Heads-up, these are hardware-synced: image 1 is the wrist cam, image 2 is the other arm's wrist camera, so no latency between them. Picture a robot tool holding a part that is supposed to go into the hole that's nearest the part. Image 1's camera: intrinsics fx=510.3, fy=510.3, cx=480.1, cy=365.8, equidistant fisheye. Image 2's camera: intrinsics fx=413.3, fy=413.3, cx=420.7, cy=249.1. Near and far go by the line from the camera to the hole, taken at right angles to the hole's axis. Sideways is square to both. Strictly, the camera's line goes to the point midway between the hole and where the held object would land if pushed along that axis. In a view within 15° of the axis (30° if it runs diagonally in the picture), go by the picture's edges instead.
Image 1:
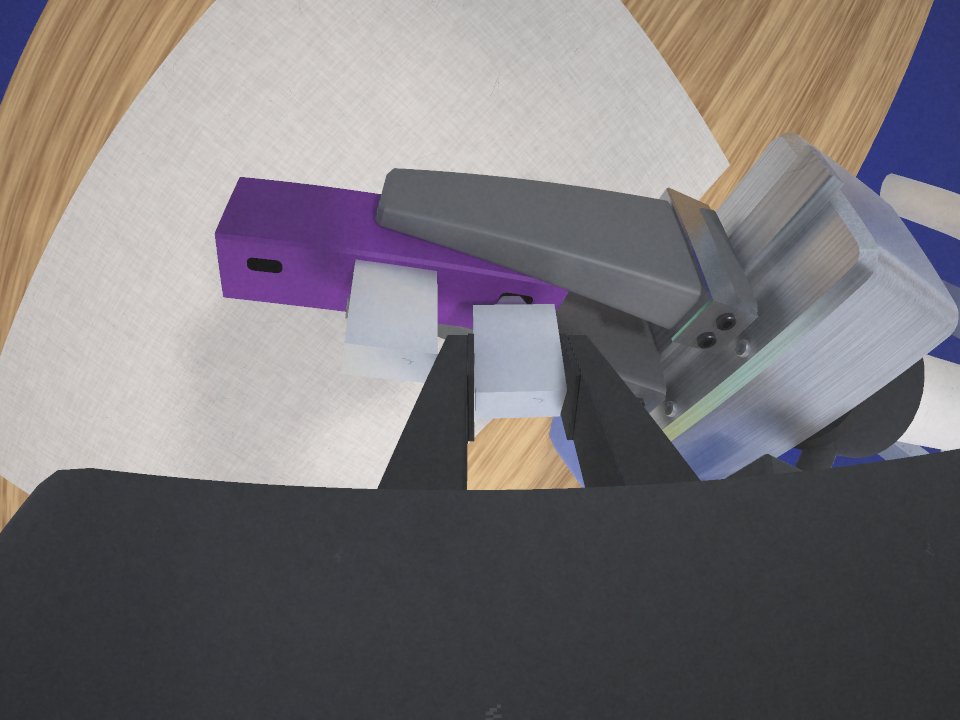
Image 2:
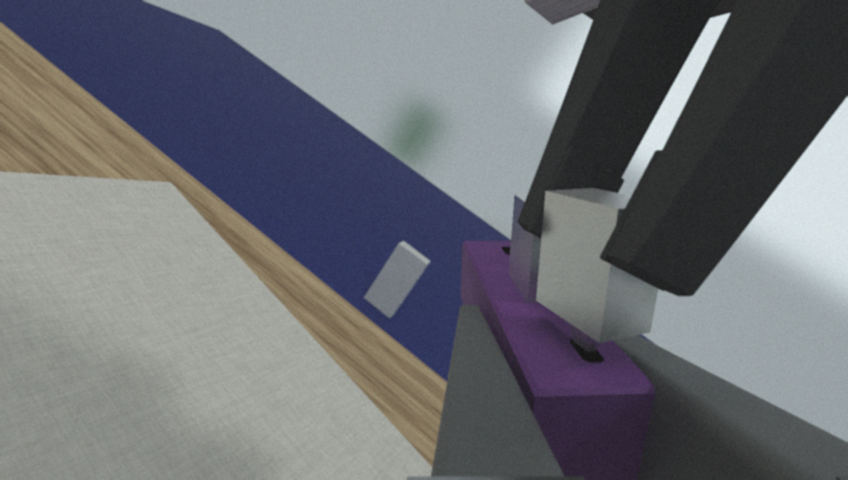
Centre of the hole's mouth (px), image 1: (515, 300)
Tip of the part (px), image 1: (510, 299)
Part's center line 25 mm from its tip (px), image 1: (518, 387)
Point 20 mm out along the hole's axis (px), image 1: (524, 368)
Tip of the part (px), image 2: (584, 345)
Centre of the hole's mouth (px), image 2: (586, 349)
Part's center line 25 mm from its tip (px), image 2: (600, 221)
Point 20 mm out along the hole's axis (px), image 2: (601, 252)
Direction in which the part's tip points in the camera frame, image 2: [0.00, 0.96, 0.29]
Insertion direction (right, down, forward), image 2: [0.00, 0.95, 0.32]
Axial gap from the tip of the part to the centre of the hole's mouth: 0.2 mm
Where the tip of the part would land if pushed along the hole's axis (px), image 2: (584, 346)
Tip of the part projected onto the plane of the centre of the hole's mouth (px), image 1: (510, 298)
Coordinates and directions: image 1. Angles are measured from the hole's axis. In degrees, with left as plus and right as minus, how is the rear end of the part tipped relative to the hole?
+2°
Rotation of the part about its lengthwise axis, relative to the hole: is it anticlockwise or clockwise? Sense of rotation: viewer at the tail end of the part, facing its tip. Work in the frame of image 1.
Anticlockwise
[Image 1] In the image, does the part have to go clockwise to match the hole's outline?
Yes.
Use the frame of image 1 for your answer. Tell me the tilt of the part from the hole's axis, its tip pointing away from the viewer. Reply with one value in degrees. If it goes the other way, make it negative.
+1
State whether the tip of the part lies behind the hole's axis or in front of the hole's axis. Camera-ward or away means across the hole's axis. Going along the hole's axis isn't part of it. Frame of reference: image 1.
In front
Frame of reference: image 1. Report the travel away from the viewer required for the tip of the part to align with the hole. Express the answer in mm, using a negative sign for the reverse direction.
+0.8
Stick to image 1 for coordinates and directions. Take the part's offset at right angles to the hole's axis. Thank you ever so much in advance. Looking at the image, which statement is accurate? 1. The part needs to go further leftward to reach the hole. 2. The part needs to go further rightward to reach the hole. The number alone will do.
2
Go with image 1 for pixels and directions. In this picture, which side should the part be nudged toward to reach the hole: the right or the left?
It should be nudged toward the right.
